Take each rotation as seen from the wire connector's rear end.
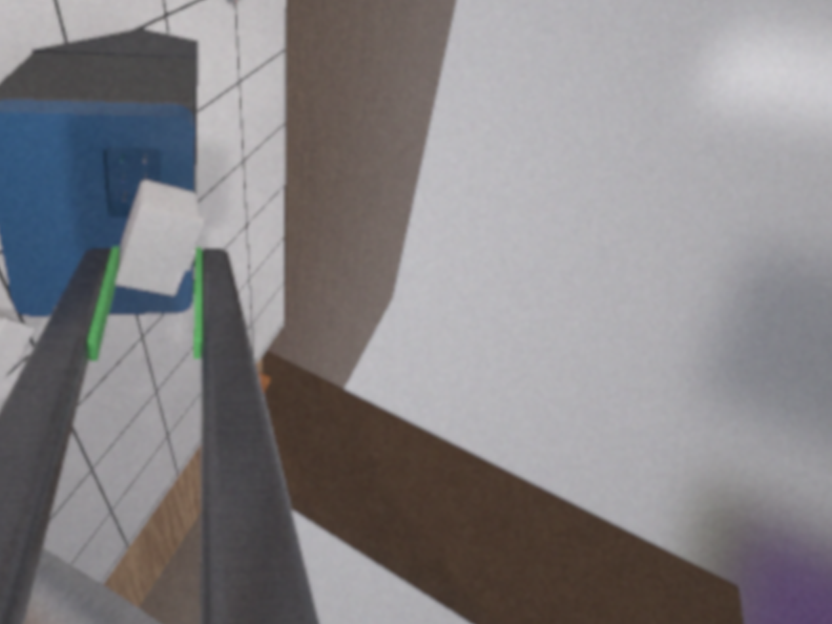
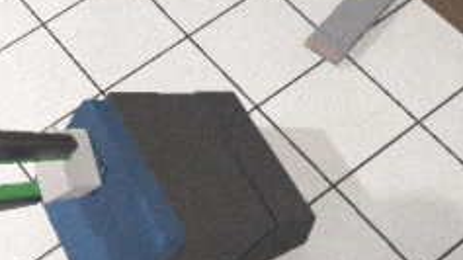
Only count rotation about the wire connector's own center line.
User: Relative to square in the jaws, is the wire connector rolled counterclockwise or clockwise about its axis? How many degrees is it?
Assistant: 18° clockwise
